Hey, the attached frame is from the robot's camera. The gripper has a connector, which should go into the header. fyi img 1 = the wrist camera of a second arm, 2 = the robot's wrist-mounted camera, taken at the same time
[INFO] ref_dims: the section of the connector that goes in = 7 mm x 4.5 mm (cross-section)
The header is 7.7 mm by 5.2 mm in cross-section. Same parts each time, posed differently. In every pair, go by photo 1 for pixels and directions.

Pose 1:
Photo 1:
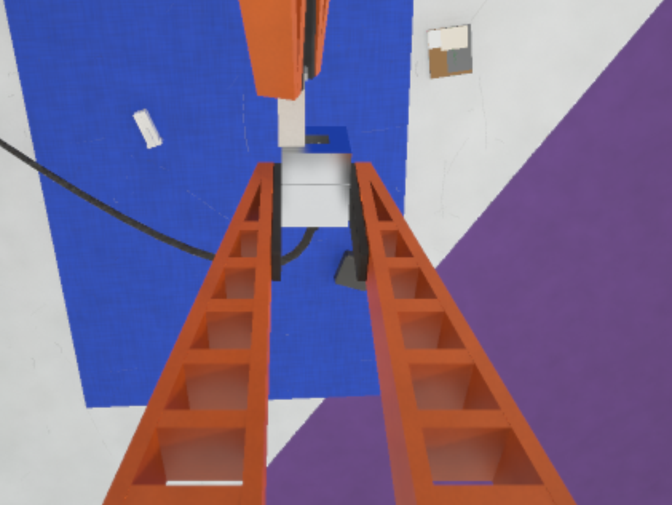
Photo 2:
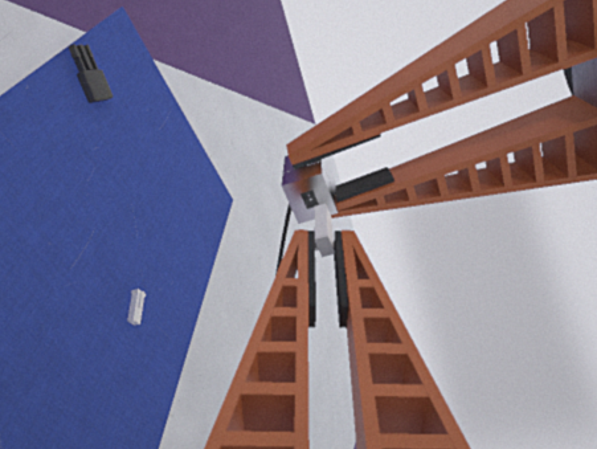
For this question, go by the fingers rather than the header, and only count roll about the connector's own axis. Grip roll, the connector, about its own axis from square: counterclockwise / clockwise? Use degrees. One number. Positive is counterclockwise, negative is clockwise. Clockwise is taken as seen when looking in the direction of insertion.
20

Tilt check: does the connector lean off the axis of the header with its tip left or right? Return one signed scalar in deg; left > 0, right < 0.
-1

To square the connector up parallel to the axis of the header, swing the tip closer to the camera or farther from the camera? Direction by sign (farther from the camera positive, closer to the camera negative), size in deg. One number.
-1

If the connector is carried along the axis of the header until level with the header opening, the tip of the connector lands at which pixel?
(291, 144)

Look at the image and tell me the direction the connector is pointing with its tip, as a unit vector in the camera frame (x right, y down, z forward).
[0.01, 0.91, 0.42]

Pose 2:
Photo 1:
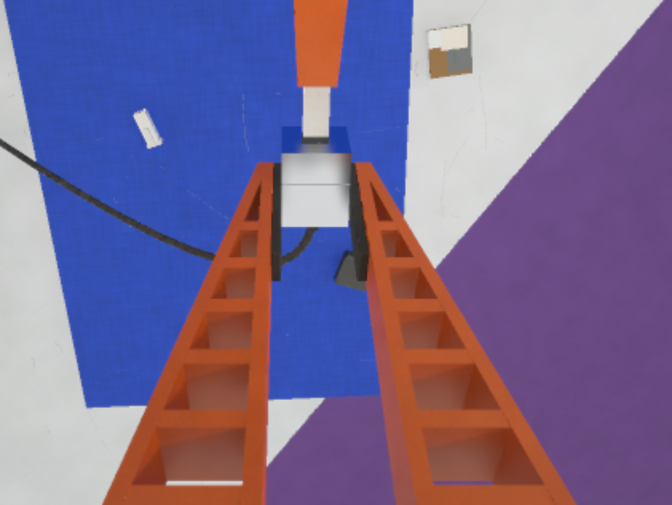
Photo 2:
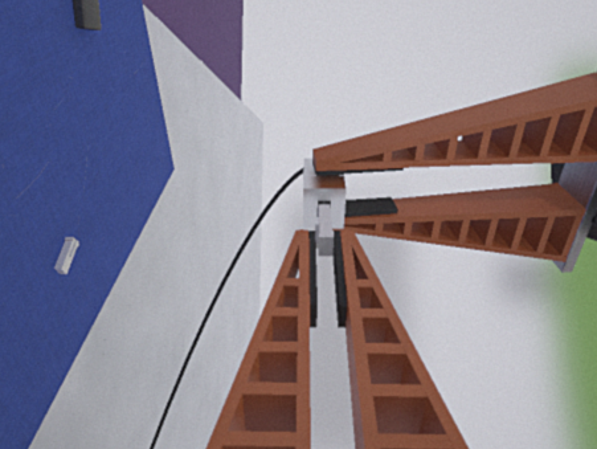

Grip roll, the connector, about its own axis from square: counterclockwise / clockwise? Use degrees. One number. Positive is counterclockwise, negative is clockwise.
0

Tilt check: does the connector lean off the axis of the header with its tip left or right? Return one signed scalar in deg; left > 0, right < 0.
0

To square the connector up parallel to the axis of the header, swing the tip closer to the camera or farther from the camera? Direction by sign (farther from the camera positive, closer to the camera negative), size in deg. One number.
0

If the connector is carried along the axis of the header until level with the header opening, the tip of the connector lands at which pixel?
(315, 139)

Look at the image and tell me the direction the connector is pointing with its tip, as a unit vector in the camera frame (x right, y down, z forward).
[0.00, 0.91, 0.41]

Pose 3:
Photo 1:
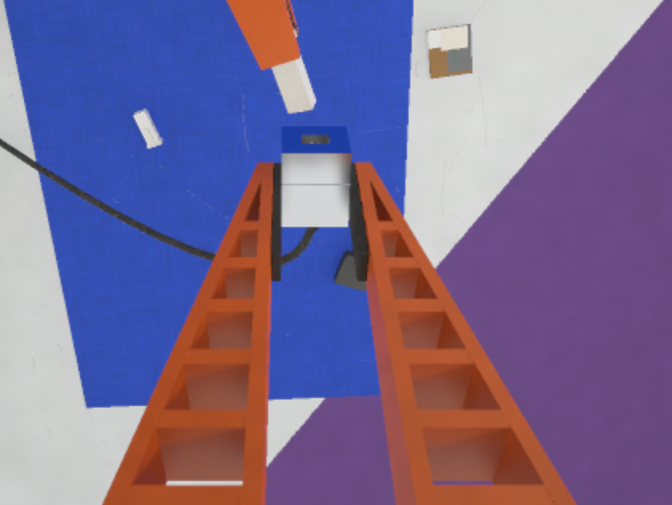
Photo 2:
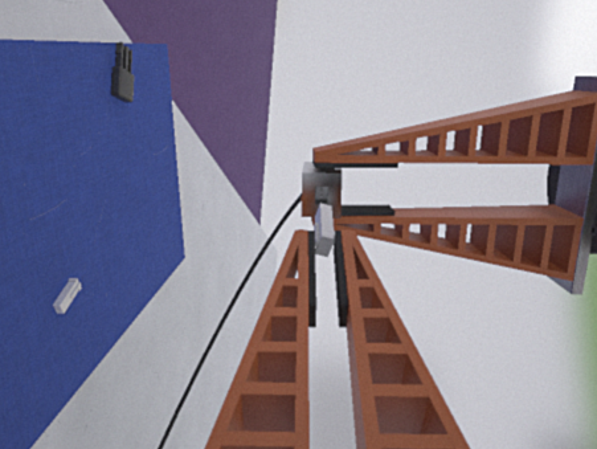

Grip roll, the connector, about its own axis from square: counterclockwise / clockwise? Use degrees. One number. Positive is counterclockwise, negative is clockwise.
-17

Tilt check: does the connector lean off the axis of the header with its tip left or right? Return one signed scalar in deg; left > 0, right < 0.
-18

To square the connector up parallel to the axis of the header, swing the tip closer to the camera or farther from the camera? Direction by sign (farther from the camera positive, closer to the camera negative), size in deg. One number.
-3

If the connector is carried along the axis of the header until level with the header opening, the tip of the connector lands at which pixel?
(302, 140)

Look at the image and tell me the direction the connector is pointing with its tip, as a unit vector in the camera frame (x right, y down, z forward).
[0.31, 0.85, 0.42]

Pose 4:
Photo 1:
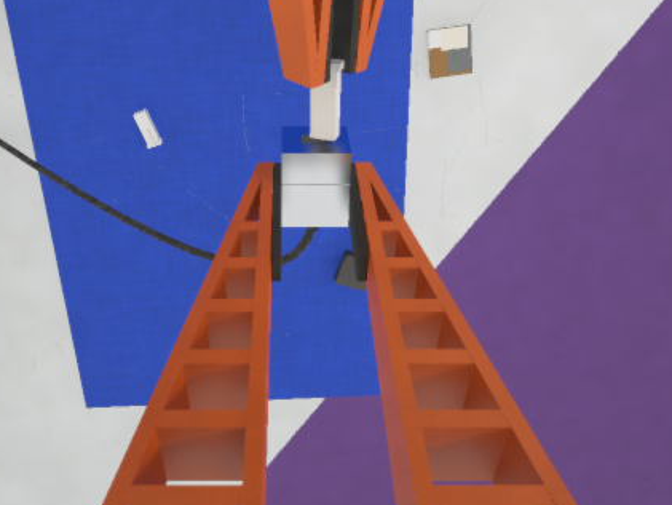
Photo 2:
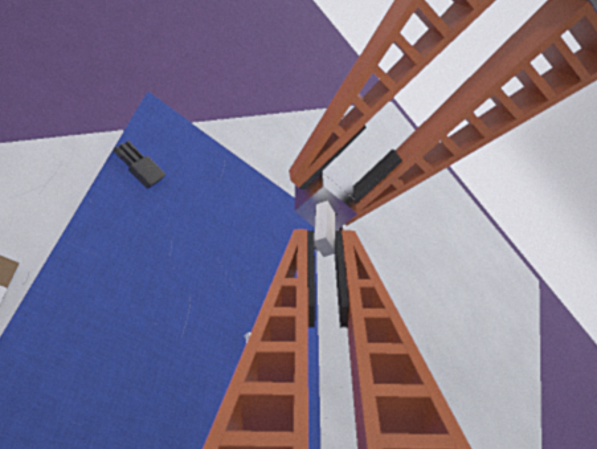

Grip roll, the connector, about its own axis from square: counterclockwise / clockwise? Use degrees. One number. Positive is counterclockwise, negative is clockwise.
27

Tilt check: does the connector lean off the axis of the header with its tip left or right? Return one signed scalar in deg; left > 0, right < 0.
0

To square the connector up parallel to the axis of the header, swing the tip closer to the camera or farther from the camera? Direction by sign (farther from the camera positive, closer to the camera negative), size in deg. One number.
6

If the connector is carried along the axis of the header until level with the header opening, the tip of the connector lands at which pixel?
(324, 142)

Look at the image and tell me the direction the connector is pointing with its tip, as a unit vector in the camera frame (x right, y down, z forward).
[0.00, 0.95, 0.32]
